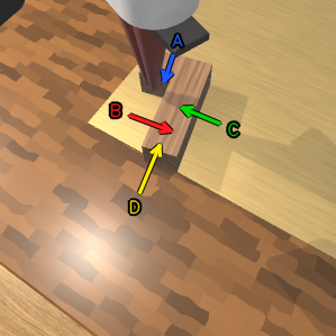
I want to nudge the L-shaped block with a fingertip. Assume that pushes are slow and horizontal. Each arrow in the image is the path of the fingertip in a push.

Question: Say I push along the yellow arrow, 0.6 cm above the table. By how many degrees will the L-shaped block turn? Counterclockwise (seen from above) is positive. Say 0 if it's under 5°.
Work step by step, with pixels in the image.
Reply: The push goes from (139, 192) to (159, 145).
In the image, it goes mostly up.
The center of mass is at (174, 102). Projected to the push's height, it's at (175, 108).
The push's line passes through the center of mass.
Pushing up, through the center of mass, slides it with almost no turn.
Answer: 0
